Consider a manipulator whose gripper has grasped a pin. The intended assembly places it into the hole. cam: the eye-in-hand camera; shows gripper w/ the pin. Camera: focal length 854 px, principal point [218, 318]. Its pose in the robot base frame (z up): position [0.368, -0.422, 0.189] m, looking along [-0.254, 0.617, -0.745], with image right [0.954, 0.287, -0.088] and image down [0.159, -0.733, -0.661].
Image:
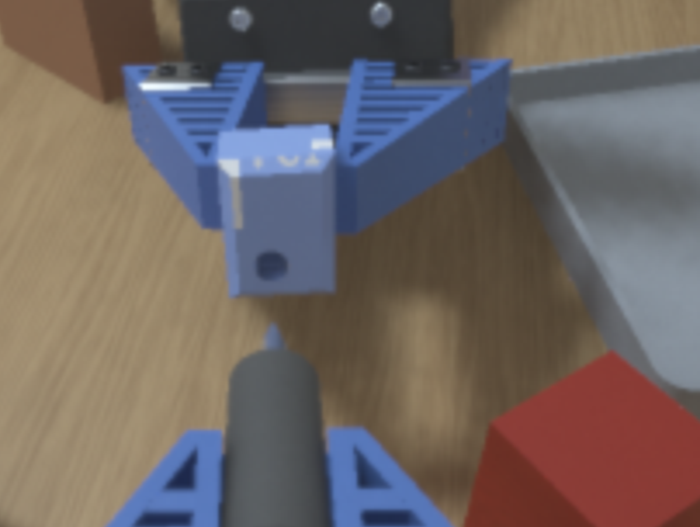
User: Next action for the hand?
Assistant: It's lined up and straight, so push it straight in.

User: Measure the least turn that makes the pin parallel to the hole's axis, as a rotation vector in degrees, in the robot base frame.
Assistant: [0, 0, 0]

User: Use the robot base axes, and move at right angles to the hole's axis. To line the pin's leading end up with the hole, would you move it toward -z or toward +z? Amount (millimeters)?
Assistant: +z, 0.4 mm

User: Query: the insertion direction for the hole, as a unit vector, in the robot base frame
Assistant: [-0.26, 0.93, -0.25]

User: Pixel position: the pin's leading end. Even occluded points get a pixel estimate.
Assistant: [272, 325]

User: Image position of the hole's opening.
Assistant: [271, 266]

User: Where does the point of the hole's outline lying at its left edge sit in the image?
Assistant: [253, 266]

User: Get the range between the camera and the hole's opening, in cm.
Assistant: 16.6 cm

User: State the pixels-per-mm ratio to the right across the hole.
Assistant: 5.2

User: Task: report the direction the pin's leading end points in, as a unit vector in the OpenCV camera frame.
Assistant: [0.04, -0.56, 0.83]

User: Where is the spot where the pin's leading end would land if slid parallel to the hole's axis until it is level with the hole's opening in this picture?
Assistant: [271, 268]

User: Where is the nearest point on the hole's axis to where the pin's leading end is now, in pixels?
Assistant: [272, 323]
